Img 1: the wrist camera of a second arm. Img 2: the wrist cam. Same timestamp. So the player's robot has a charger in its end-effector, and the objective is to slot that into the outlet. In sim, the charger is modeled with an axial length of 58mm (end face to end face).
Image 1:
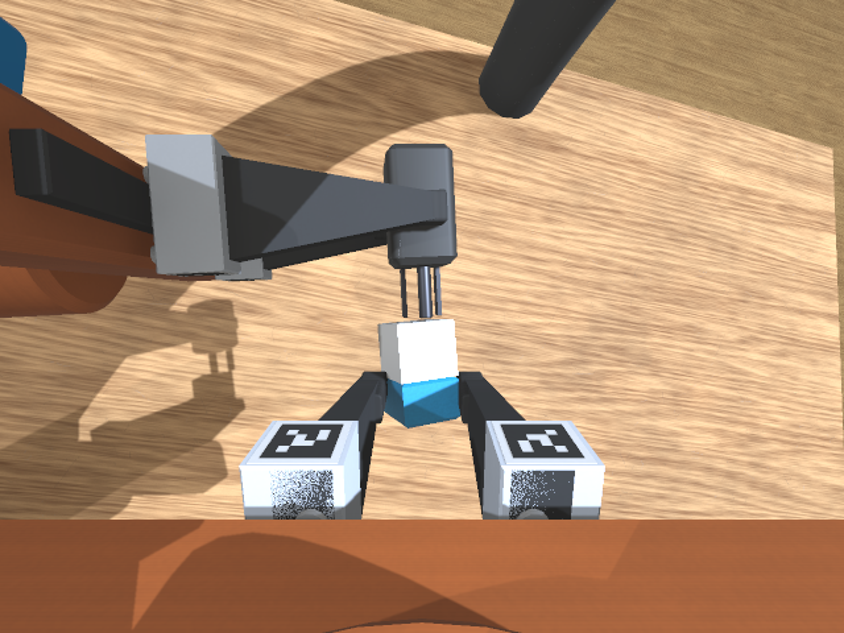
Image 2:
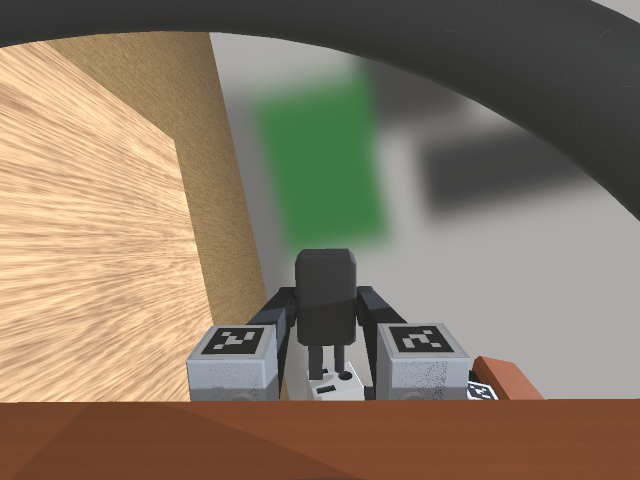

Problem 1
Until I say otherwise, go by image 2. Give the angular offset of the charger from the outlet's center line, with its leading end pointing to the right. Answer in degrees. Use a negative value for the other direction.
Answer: -2
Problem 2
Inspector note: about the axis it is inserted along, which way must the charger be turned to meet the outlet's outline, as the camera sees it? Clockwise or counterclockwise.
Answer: counterclockwise
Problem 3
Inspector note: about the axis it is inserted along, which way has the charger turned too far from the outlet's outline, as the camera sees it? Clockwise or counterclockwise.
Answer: clockwise
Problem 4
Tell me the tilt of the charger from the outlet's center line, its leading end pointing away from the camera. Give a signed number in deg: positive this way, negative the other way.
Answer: -1
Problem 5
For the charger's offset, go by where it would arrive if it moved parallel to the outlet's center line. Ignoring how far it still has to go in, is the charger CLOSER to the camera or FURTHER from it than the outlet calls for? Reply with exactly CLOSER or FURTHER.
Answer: FURTHER
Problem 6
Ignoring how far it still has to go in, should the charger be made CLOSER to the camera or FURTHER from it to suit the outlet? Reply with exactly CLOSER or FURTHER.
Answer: CLOSER
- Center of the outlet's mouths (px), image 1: (413, 321)
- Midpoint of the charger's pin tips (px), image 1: (423, 317)
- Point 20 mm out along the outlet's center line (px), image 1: (409, 264)
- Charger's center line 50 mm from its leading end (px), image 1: (416, 176)
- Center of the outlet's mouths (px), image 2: (333, 378)
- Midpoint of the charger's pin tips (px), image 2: (327, 370)
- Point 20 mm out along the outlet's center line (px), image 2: (331, 339)
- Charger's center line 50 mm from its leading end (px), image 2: (325, 270)
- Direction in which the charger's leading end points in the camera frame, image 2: [0.02, 0.98, 0.20]
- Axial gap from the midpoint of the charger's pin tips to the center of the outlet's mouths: 1.1 mm
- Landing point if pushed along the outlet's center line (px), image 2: (327, 372)
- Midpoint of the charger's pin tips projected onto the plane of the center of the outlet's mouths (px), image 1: (424, 320)
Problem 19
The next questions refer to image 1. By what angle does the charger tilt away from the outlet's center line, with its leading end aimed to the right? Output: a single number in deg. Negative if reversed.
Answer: -2
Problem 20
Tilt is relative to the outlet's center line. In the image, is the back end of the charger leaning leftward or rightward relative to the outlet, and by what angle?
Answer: Rightward, 2°
